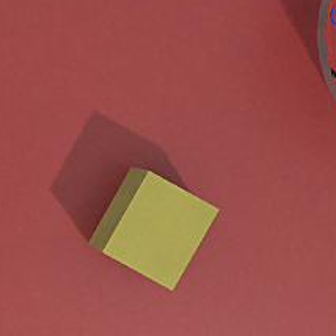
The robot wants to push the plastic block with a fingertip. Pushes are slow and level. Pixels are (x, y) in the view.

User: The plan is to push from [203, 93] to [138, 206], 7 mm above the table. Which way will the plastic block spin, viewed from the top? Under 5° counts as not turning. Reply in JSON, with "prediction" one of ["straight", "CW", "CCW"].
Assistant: {"prediction": "CCW"}
